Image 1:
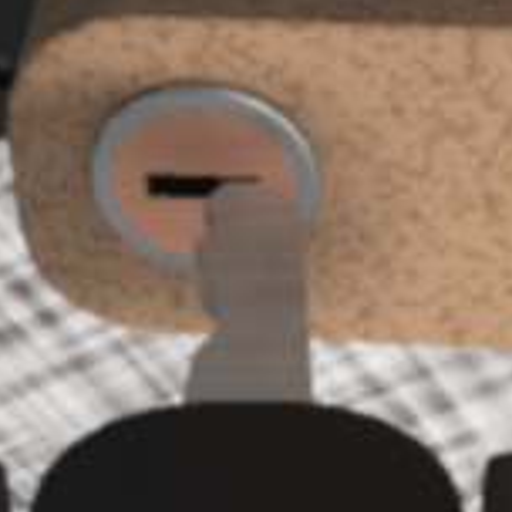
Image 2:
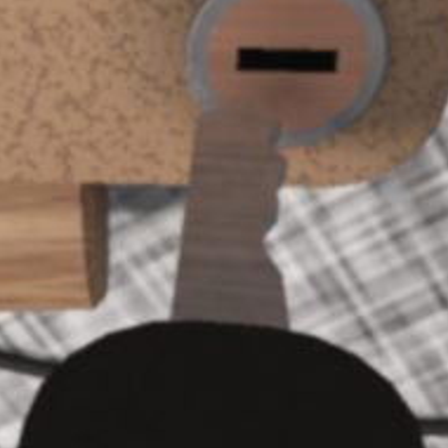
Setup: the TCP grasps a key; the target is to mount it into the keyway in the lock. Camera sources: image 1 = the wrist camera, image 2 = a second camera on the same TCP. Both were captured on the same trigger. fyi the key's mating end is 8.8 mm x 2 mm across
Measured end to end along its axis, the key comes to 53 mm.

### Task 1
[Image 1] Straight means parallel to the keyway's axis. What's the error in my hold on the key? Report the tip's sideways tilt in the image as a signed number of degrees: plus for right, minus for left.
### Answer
-4.1°
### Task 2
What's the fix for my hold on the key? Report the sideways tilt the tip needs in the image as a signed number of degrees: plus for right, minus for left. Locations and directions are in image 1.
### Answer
4.1°
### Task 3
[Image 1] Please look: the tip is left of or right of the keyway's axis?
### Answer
Right
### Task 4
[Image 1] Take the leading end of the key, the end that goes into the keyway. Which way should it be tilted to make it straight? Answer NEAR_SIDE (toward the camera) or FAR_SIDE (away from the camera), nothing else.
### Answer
NEAR_SIDE
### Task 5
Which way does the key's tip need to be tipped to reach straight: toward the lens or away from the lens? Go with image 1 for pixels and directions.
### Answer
Toward the lens, by 8.7°.
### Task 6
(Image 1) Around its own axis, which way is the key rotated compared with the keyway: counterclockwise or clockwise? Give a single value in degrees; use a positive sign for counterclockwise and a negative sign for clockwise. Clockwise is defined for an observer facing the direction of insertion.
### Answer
0.0
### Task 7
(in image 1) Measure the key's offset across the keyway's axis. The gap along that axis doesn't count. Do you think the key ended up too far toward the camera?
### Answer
Yes
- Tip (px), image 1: [242, 193]
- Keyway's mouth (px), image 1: [203, 187]
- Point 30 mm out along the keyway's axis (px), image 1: [158, 464]
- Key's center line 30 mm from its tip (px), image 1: [245, 438]
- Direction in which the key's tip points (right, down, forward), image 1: [0.00, -0.64, 0.77]
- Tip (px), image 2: [248, 108]
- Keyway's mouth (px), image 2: [287, 60]
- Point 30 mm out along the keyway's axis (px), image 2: [324, 244]
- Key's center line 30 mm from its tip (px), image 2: [229, 358]
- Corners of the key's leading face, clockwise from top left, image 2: [234, 98], [264, 100], [262, 118], [233, 116]
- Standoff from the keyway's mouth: 4.2 mm
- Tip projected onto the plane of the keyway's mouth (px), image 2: [245, 87]
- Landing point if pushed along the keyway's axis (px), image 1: [247, 159]
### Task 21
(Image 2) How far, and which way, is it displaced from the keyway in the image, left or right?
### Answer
4.1 mm left
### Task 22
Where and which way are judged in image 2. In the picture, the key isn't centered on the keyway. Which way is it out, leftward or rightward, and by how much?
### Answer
Leftward, 4.1 mm
